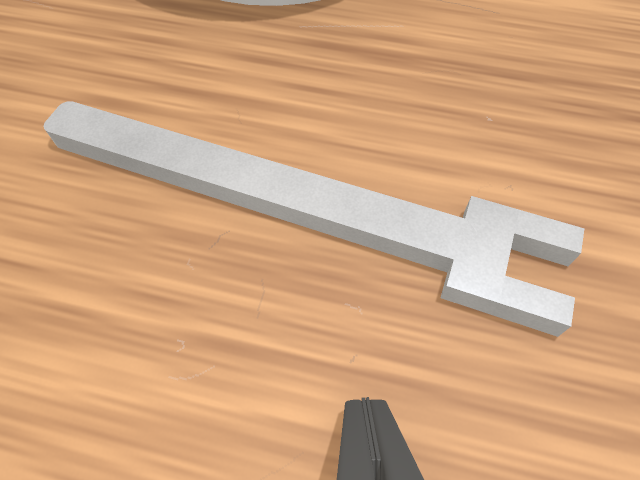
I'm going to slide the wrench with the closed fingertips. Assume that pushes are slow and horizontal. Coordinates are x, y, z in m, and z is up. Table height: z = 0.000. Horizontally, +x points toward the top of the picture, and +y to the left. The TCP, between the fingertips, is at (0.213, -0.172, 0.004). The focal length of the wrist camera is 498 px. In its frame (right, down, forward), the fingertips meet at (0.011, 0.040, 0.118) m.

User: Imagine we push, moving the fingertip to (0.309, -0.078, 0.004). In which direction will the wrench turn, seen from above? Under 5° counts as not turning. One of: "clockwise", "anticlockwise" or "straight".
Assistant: clockwise
